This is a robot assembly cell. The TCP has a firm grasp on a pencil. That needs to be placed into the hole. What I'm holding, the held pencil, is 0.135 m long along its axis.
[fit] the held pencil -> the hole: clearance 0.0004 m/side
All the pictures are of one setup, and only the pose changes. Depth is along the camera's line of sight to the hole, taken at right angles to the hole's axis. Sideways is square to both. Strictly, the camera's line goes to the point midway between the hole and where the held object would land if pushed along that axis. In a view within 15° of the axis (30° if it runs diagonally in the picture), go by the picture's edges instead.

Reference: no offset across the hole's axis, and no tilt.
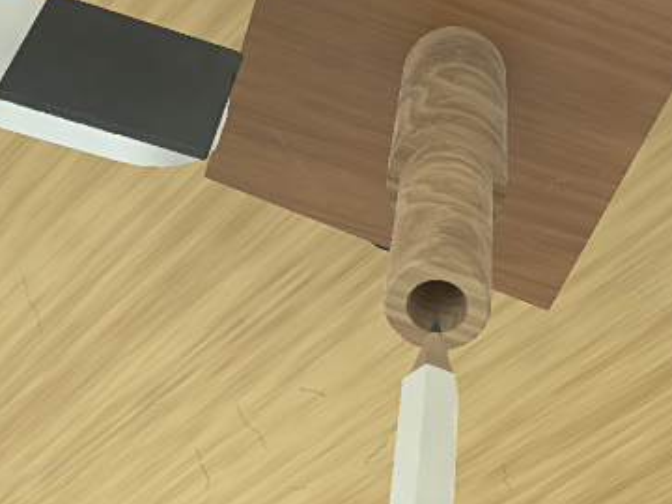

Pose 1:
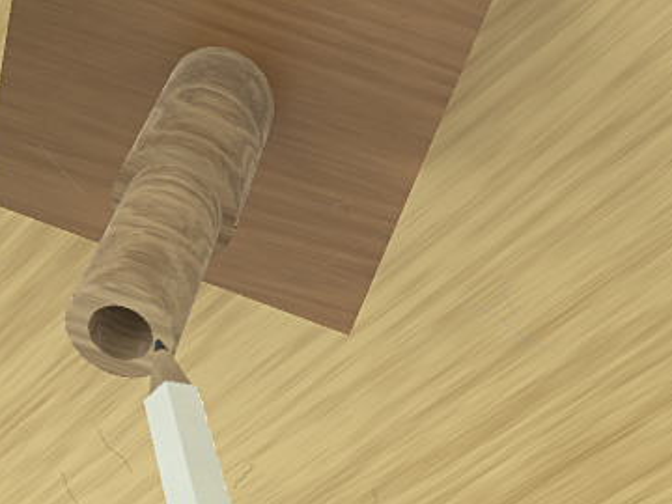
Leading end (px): (158, 341)

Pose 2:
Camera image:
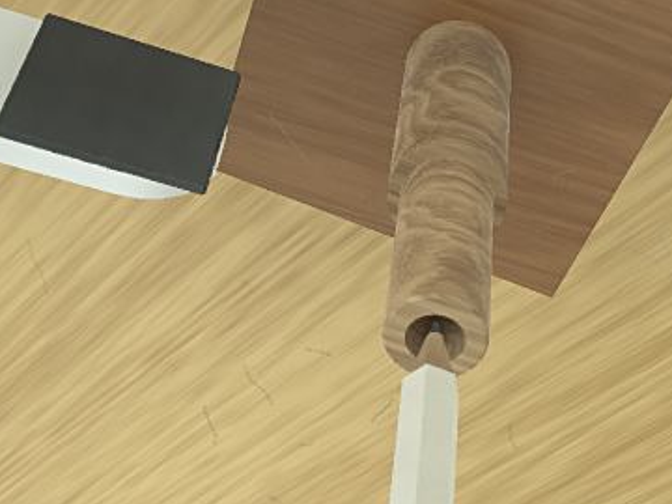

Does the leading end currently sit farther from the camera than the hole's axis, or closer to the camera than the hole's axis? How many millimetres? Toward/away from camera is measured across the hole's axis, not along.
3.9 mm closer

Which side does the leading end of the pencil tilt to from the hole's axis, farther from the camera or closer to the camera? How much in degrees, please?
4.7° farther
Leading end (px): (435, 323)

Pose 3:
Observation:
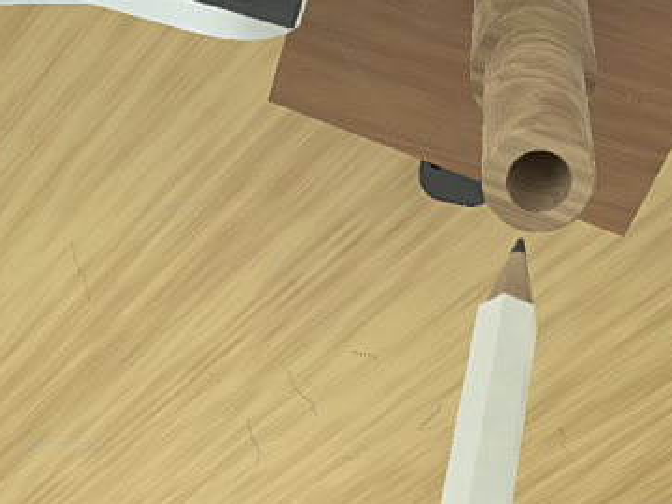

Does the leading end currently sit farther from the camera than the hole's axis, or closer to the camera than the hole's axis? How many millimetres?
3.0 mm farther

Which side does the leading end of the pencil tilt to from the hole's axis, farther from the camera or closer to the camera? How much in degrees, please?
9.0° closer
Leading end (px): (520, 240)

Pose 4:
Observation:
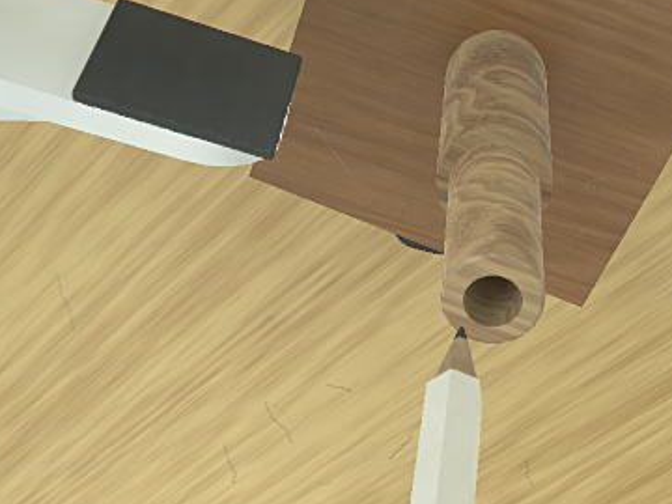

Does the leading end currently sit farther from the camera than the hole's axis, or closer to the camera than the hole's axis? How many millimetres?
1.8 mm closer

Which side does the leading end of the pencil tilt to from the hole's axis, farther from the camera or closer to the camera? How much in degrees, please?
0.4° farther
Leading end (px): (461, 329)

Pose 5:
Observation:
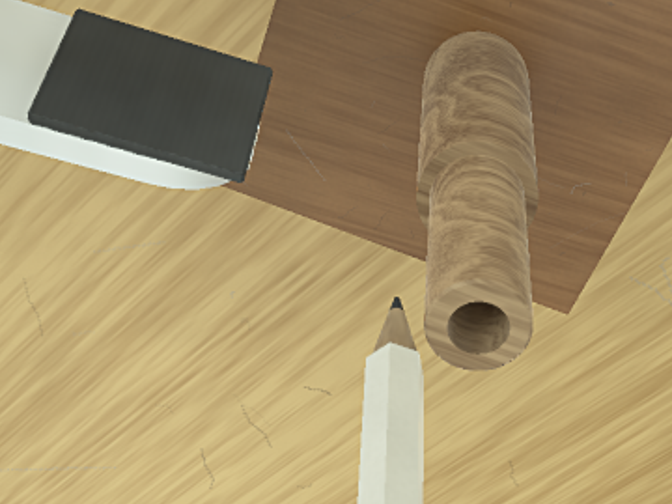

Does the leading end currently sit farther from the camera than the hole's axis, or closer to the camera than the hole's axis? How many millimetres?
4.0 mm closer

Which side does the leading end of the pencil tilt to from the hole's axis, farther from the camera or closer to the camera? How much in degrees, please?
1.2° closer
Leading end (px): (396, 299)

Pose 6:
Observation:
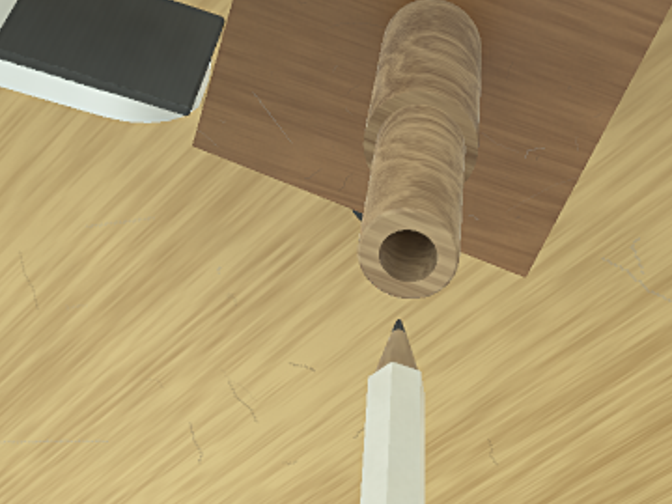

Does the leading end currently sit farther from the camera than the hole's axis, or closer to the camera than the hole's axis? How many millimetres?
0.1 mm farther
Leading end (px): (398, 321)

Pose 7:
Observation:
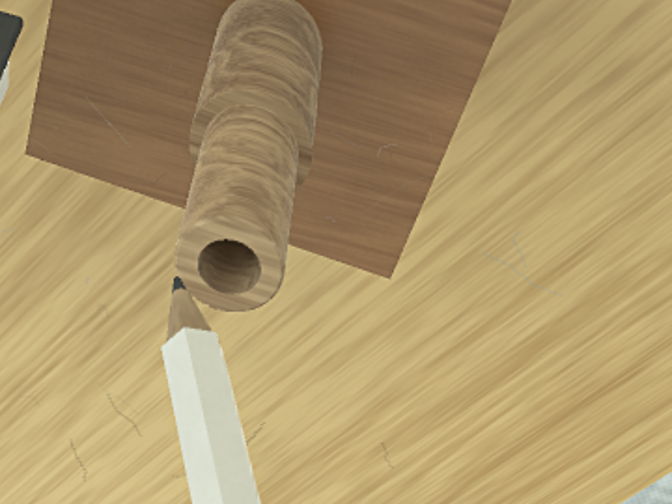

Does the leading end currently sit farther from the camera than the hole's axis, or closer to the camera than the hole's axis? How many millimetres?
2.9 mm closer

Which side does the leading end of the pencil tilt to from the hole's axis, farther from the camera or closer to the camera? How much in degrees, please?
0.6° closer
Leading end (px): (176, 279)
